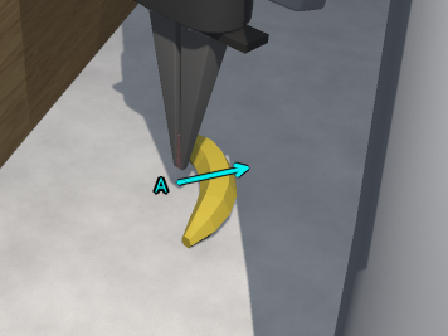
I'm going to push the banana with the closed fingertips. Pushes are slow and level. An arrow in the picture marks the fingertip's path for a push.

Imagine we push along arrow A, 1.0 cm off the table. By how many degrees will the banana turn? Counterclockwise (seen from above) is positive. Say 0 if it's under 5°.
-21
